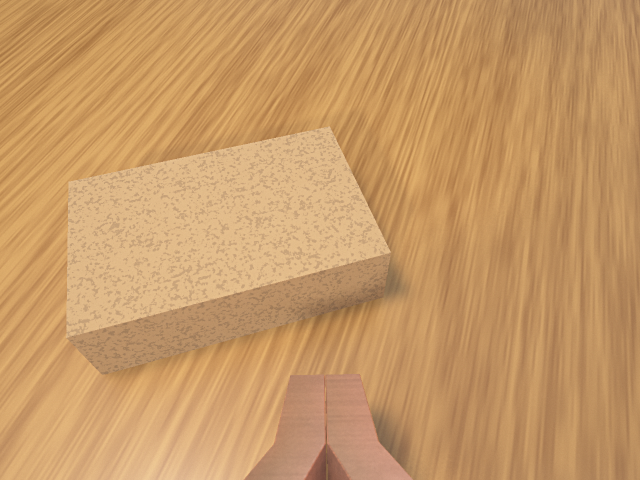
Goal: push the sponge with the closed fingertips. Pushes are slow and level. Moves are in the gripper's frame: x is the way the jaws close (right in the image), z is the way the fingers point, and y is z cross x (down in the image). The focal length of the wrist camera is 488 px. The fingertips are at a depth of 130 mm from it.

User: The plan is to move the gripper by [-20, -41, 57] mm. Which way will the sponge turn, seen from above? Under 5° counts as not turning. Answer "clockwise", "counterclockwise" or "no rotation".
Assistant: counterclockwise
